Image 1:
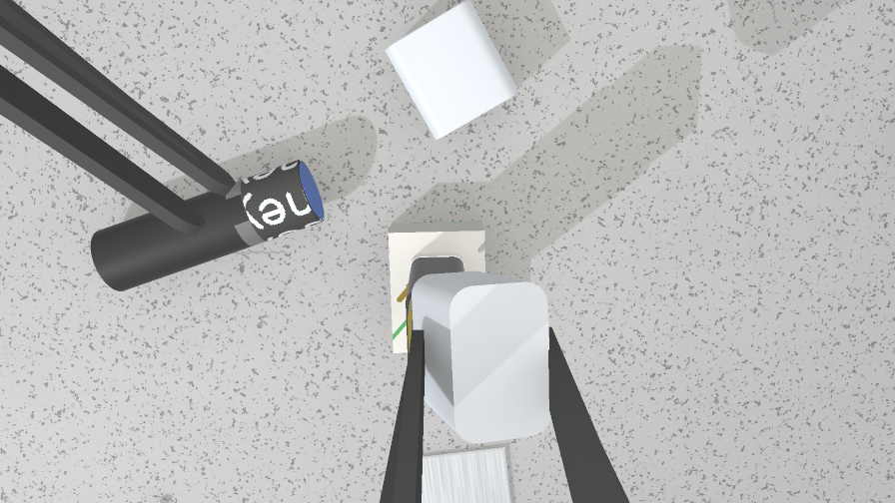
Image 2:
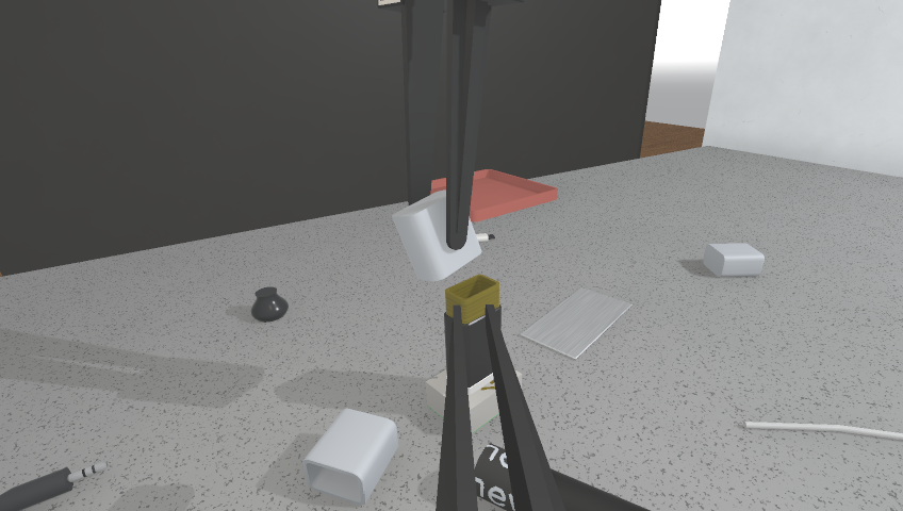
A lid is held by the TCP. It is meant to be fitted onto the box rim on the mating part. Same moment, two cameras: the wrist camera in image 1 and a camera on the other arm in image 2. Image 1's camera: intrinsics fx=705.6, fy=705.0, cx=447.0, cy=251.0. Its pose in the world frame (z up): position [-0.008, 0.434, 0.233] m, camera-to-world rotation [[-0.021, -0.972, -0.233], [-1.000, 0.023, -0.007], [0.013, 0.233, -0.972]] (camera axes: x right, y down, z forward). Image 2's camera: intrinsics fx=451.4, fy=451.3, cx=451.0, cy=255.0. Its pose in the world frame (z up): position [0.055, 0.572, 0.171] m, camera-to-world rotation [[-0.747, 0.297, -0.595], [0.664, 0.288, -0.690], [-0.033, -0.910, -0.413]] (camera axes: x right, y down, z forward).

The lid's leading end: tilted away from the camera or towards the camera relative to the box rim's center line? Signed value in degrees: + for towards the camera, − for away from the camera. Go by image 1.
-11
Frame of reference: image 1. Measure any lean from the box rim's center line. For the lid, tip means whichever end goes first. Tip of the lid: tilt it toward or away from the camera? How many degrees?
Toward, 11°
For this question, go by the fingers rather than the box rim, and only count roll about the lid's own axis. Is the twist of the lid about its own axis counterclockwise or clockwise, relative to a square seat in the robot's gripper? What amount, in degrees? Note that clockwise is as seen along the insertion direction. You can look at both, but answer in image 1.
counterclockwise, 1 deg
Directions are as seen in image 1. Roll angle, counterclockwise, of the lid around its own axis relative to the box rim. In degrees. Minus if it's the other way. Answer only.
0
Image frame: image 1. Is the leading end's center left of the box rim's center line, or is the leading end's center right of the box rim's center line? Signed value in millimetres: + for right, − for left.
4.1
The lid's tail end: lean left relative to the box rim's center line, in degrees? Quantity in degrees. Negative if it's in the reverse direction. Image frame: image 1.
-15
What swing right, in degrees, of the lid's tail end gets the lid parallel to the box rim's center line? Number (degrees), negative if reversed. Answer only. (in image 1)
-15
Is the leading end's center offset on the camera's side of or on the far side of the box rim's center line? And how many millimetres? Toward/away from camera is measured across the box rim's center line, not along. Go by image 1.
camera's side, 10.0 mm
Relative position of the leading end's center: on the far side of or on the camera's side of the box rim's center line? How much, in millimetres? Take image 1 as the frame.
camera's side, 10.0 mm
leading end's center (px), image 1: [454, 336]
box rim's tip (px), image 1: [438, 356]
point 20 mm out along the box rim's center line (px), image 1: [438, 390]
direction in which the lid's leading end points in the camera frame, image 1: [-0.27, -0.04, 0.96]
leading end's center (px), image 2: [450, 265]
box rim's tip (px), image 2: [472, 286]
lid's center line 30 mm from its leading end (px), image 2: [426, 203]
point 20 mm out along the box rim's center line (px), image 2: [471, 247]
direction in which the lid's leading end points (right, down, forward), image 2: [0.34, 0.89, 0.31]
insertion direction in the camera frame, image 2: [0.03, 0.91, 0.41]
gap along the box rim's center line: 13.3 mm
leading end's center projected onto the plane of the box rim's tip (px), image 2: [451, 290]
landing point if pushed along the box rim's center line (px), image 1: [453, 317]
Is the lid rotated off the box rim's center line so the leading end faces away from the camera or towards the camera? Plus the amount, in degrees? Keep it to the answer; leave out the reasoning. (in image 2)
towards, 5 deg
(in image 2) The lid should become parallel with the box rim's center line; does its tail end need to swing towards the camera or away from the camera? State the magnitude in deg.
towards, 5 deg
